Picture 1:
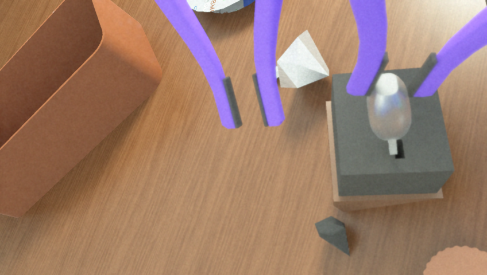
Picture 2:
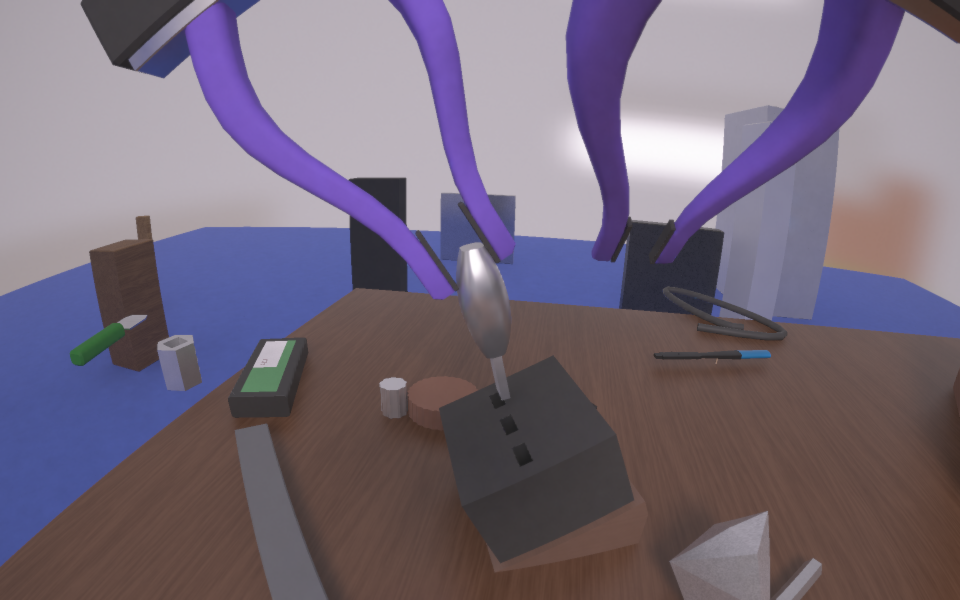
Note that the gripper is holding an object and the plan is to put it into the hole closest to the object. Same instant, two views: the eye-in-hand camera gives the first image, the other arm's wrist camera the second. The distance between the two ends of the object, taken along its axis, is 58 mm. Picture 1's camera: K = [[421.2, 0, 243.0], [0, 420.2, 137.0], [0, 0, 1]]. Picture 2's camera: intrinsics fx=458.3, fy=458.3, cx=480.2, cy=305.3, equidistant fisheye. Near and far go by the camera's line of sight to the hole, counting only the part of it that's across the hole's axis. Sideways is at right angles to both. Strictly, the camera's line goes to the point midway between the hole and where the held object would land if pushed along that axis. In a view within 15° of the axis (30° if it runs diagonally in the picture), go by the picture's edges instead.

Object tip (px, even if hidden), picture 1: (392, 146)
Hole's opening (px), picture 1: (398, 148)
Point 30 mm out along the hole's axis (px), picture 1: (410, 120)
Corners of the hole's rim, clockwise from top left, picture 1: (392, 139), (402, 139), (405, 158), (395, 158)
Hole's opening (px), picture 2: (497, 399)
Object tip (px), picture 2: (503, 393)
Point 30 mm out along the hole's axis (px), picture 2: (467, 335)
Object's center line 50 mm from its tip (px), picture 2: (476, 268)
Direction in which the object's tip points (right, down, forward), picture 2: [0.20, 0.91, 0.36]
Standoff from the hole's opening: 2 mm
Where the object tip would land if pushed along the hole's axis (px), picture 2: (505, 397)
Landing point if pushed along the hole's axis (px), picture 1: (391, 147)
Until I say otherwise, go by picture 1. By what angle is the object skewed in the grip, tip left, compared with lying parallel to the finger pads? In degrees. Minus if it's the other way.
-20
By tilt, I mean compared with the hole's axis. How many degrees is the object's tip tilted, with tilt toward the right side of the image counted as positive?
9°
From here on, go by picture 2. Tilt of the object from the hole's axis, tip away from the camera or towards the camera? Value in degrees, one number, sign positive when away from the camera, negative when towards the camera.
0
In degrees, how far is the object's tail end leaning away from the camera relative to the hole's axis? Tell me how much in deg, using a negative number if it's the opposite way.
0
